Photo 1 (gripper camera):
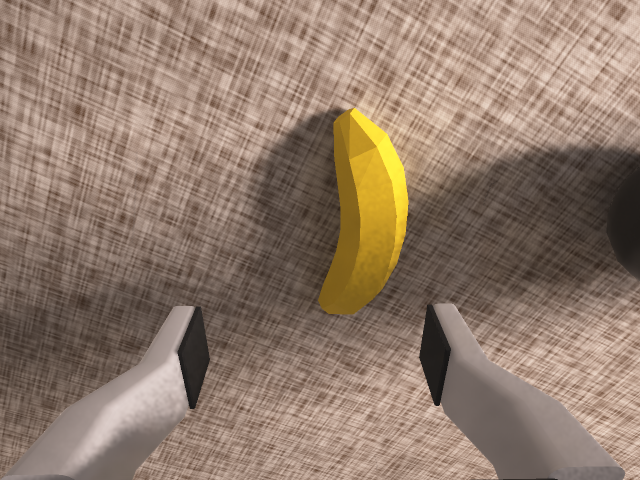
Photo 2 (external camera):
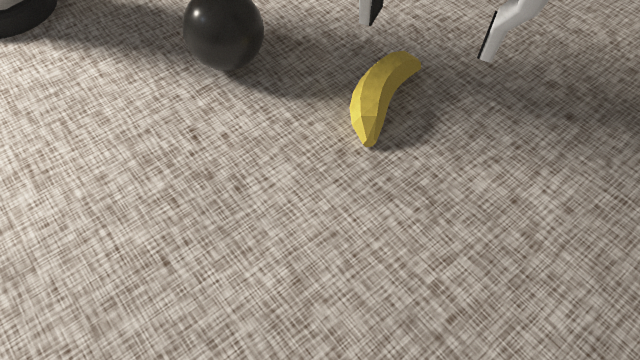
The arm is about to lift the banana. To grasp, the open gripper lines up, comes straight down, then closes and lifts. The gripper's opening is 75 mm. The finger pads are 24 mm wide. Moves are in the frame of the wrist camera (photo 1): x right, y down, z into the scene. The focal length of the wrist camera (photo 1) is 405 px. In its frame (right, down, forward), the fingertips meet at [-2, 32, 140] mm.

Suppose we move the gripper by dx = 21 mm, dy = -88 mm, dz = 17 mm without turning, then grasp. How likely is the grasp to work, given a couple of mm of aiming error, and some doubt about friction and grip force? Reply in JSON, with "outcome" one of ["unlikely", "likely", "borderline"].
{"outcome": "unlikely"}

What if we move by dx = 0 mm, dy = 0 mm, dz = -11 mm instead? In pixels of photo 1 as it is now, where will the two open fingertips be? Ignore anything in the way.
[195, 341] and [430, 339]

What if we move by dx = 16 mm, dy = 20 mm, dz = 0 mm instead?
[252, 392] and [469, 389]
